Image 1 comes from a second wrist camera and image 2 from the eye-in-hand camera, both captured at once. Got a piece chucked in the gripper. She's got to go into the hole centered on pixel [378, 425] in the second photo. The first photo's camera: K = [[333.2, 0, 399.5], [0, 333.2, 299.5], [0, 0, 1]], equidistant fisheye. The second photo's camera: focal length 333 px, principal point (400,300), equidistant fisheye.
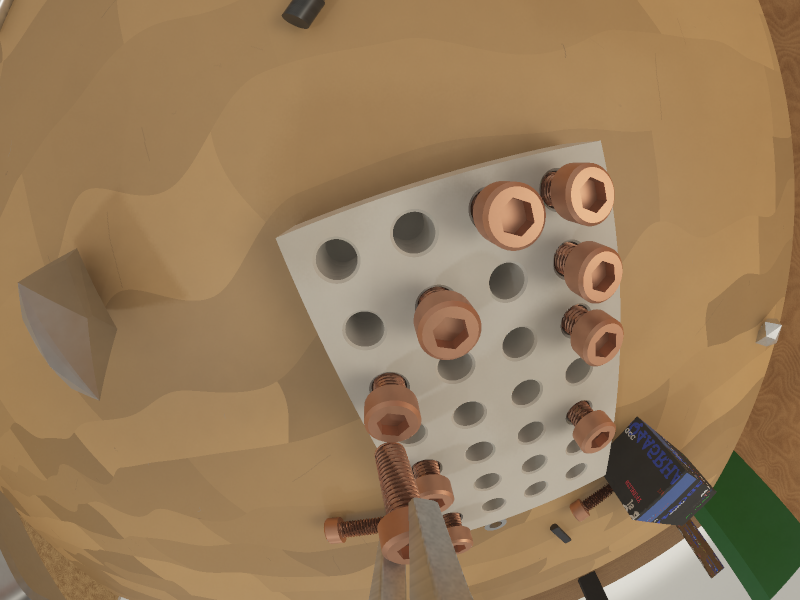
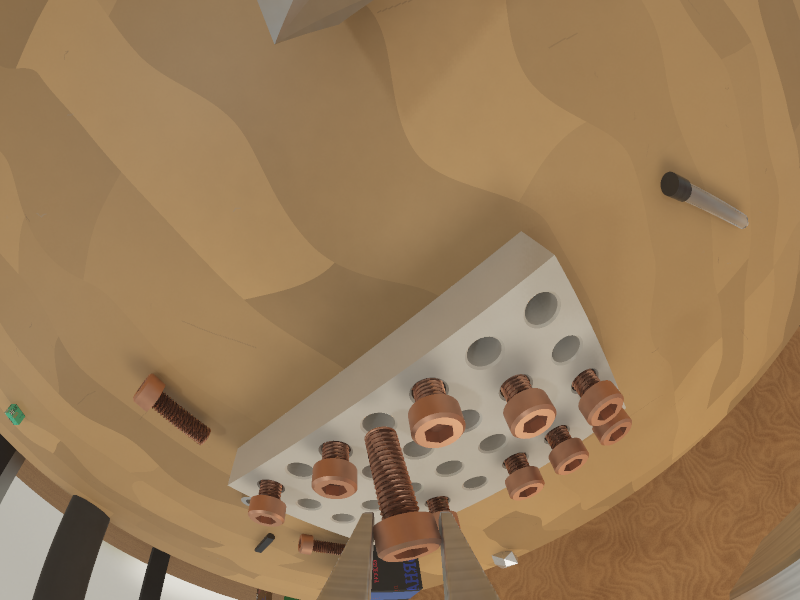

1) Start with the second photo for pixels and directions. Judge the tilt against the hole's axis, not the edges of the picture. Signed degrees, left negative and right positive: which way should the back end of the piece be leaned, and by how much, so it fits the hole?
-7.3°

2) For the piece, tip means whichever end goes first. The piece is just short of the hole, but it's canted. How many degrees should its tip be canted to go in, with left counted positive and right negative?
-7.3°

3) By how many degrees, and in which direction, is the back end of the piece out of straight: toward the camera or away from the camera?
3.5°, away from the camera

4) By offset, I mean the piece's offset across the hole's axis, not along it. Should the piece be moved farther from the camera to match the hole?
Yes
